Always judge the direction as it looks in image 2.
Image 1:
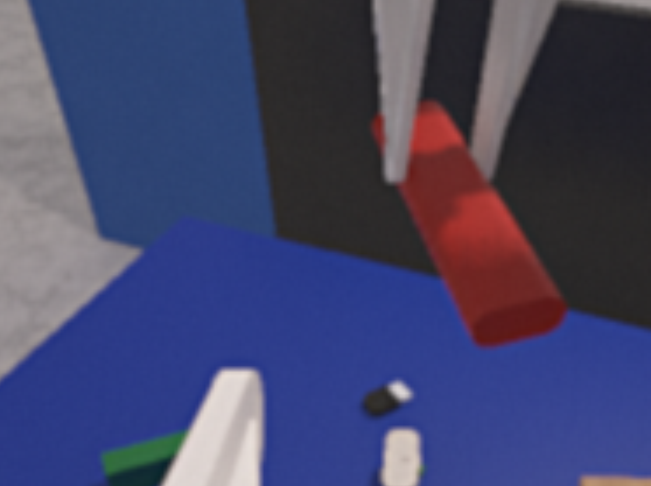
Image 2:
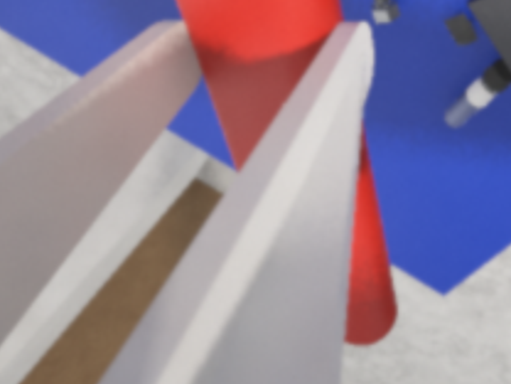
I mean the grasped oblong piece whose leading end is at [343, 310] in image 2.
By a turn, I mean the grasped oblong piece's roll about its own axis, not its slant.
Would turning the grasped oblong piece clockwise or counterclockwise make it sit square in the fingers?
Counterclockwise
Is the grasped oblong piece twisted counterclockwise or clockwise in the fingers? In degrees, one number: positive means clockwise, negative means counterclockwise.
13
